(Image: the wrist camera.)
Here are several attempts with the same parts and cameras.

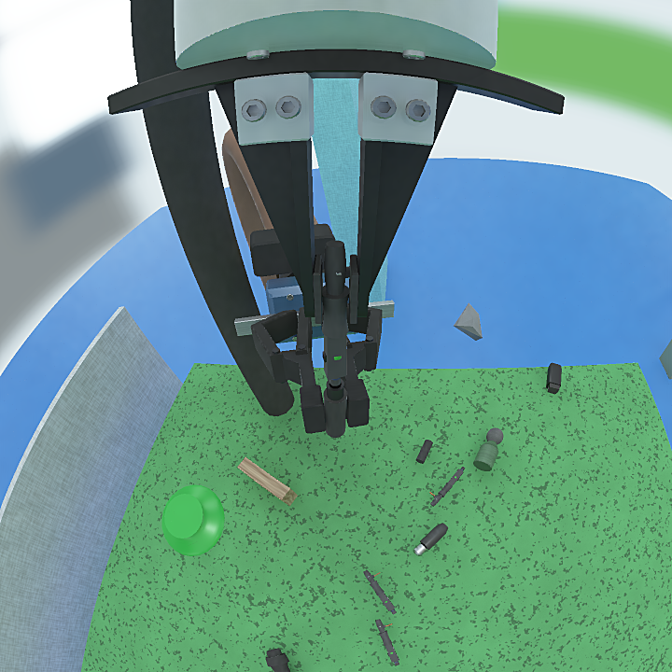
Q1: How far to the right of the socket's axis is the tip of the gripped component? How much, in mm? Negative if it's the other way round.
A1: 0
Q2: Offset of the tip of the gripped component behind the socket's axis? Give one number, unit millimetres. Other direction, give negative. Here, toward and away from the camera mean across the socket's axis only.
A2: 0
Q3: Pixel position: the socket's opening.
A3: (335, 384)

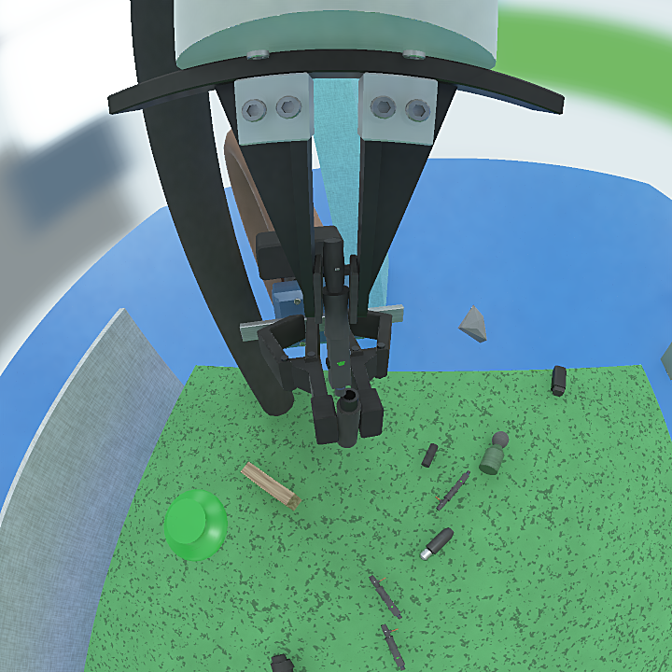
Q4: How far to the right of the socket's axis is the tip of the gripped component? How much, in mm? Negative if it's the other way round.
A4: -4
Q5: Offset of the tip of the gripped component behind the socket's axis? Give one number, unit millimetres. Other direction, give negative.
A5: 0
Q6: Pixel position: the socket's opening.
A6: (349, 395)

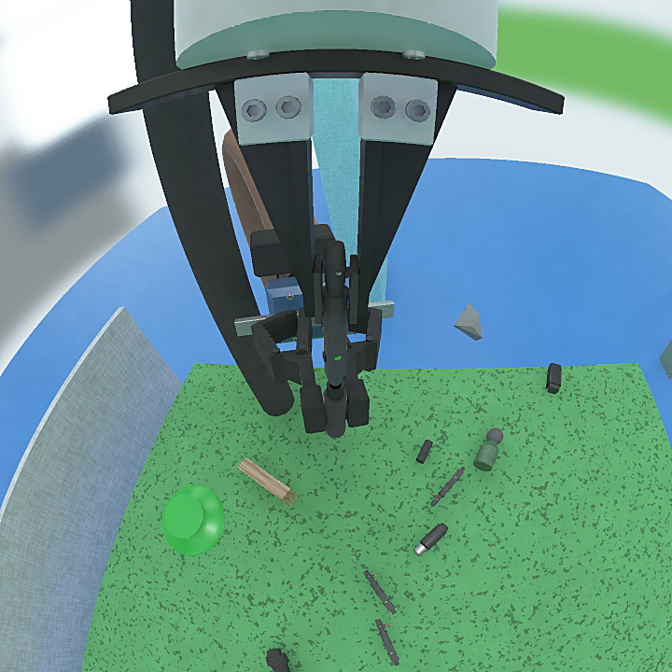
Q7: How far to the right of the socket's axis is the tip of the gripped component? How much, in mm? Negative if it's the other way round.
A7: 0
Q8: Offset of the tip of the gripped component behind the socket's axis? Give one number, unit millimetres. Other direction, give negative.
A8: 0
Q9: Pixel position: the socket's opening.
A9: (335, 384)

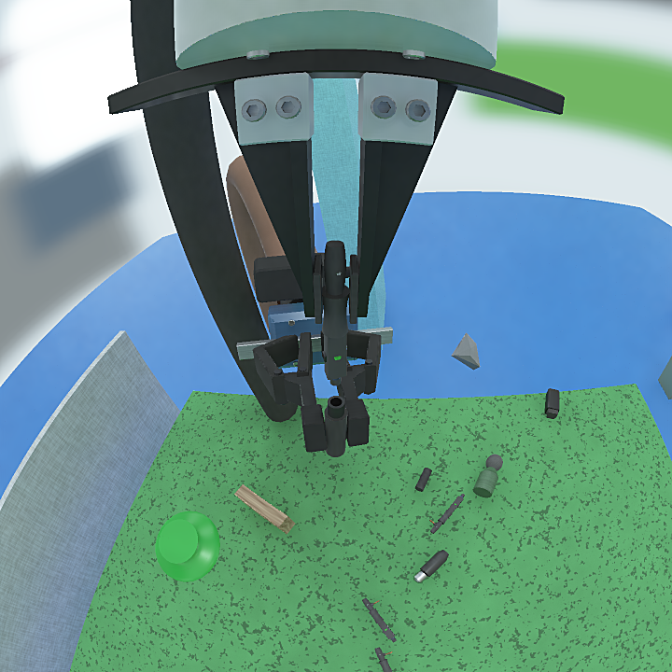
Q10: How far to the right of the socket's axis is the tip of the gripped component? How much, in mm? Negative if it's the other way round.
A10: 0
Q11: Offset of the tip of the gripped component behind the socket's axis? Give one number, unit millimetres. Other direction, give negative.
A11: 3
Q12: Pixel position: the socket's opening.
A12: (336, 401)

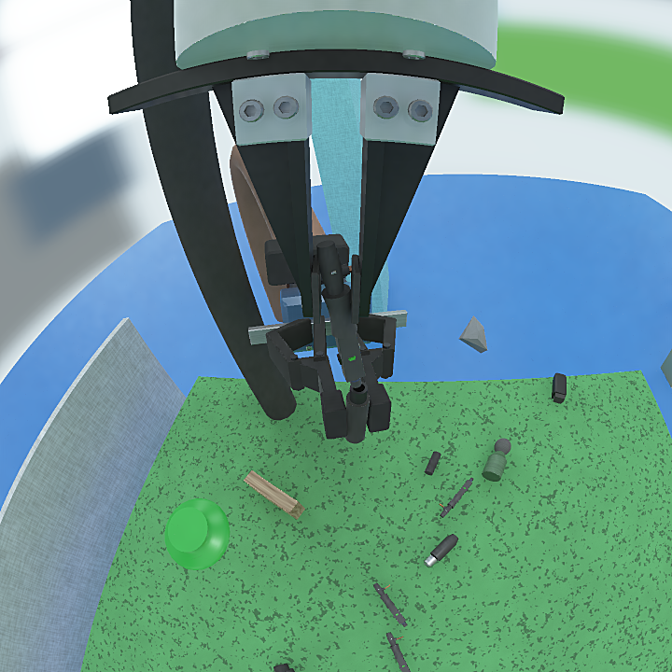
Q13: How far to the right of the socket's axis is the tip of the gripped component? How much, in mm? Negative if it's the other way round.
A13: -1
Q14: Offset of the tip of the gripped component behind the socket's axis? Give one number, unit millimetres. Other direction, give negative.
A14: -1
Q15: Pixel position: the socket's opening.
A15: (358, 387)

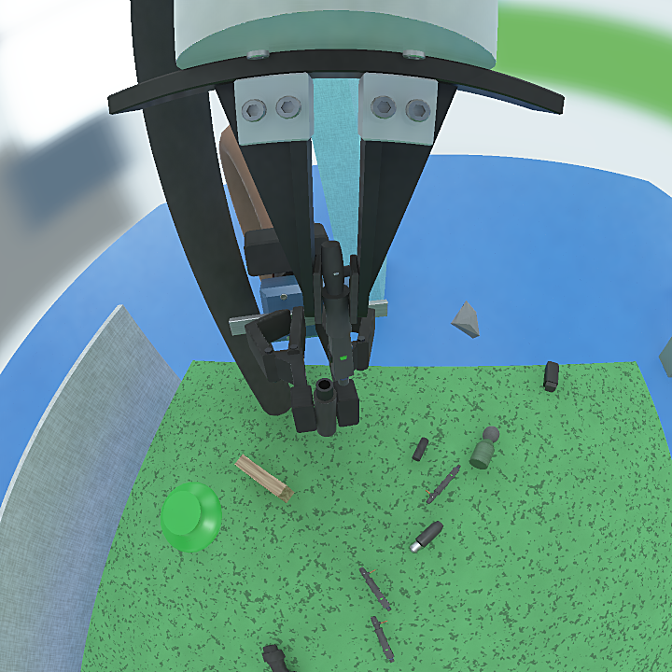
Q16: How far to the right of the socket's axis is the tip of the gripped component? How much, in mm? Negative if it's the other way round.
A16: 9
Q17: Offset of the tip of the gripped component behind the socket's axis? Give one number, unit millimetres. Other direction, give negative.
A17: -1
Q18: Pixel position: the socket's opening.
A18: (324, 384)

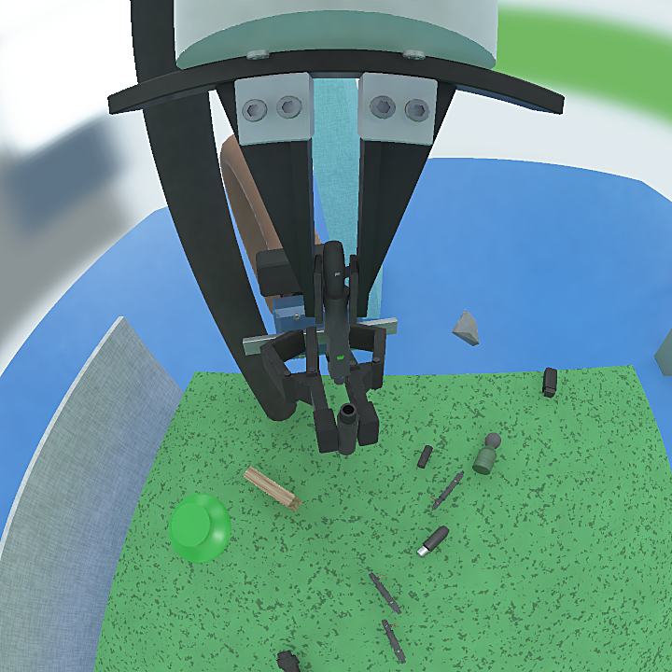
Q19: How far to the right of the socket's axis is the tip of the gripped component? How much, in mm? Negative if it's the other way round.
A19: -5
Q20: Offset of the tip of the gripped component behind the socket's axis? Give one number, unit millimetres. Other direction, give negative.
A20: 4
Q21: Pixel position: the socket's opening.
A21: (348, 409)

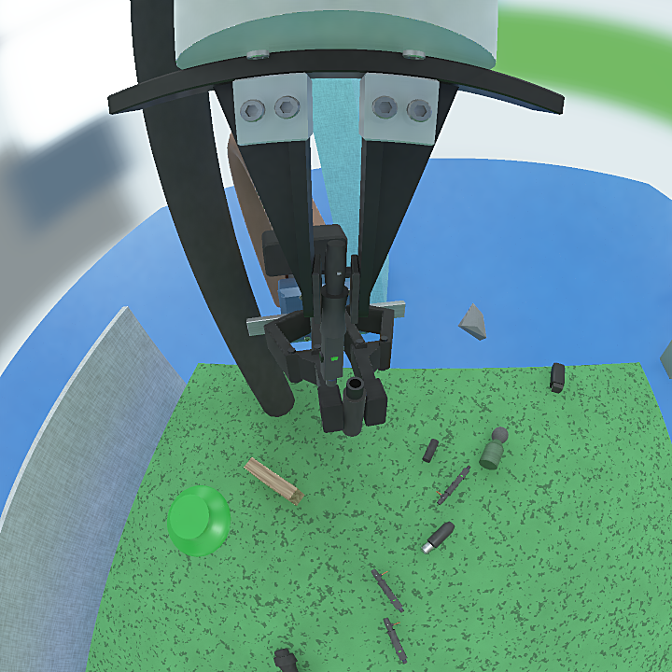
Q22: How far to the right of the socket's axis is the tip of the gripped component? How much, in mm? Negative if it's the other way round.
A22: -11
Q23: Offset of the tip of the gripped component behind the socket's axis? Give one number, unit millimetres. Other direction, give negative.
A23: -2
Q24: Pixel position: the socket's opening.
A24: (355, 383)
